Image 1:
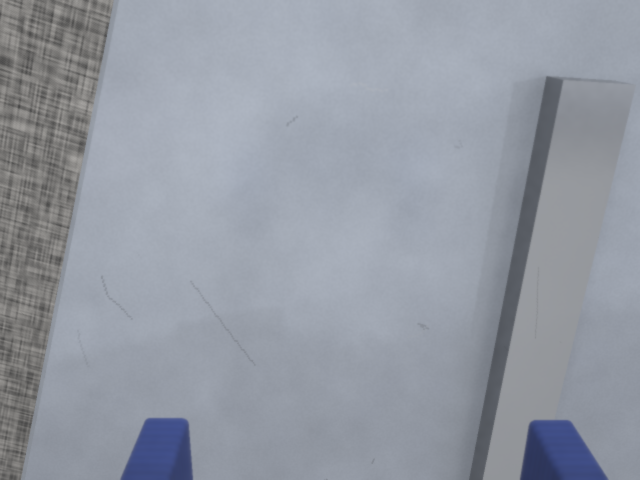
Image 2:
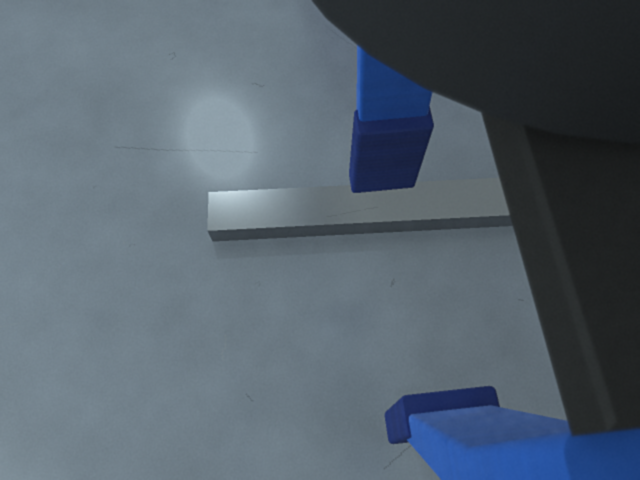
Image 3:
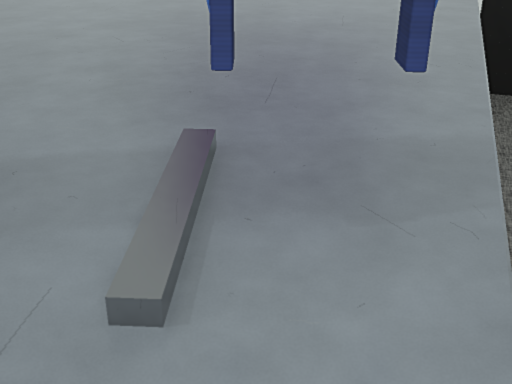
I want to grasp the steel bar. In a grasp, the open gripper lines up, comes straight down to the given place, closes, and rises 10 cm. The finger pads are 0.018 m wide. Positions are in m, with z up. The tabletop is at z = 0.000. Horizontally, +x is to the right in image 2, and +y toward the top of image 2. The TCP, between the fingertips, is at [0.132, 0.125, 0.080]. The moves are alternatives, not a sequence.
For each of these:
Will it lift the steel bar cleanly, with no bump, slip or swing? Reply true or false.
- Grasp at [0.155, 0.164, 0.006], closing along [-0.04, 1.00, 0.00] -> false
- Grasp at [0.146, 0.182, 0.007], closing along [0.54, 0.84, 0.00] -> true
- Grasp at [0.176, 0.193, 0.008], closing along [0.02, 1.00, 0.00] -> true
